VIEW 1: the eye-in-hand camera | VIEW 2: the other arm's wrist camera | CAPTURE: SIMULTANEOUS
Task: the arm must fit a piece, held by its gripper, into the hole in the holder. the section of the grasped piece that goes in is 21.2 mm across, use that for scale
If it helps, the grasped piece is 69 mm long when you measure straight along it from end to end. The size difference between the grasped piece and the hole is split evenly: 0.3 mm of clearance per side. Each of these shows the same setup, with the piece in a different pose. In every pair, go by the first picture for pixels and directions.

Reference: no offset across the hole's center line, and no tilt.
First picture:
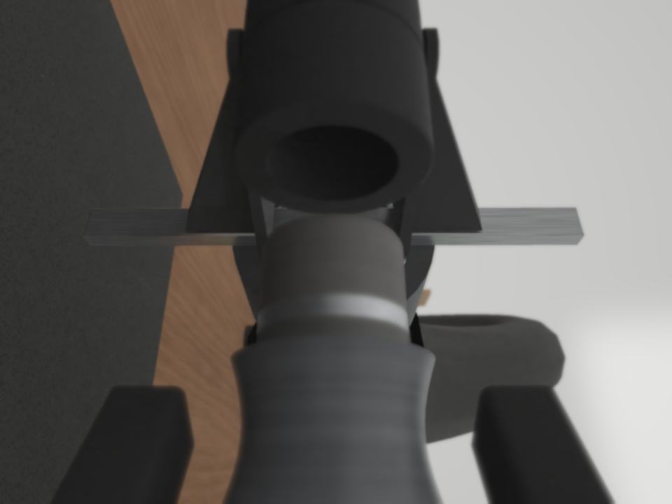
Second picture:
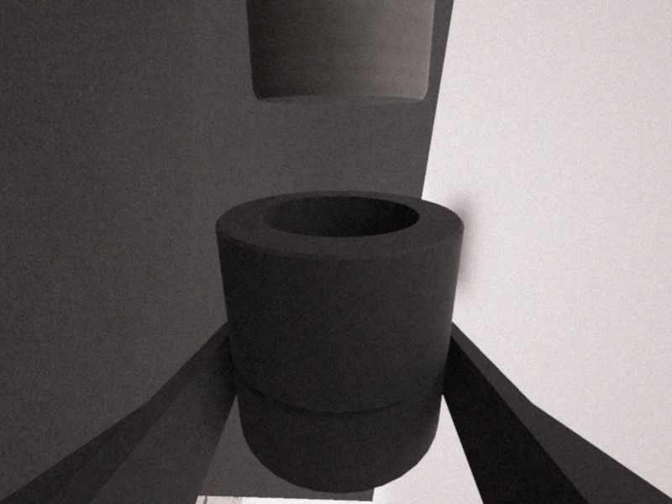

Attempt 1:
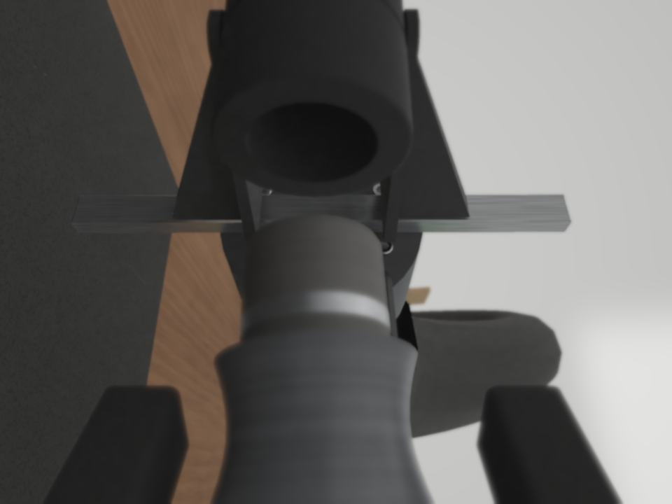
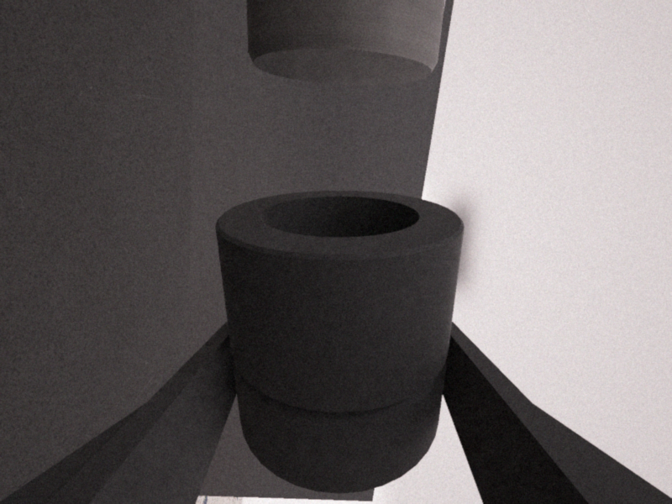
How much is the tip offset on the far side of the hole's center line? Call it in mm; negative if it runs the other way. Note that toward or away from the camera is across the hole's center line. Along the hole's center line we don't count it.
2.3
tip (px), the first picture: [312, 248]
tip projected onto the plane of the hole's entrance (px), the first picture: [314, 155]
